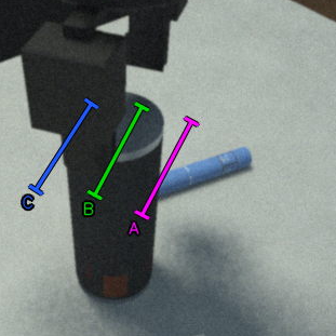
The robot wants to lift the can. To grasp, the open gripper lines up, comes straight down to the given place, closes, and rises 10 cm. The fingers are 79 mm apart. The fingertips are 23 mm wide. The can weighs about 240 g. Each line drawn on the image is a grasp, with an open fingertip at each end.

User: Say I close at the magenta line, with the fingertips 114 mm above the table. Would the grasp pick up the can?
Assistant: No.
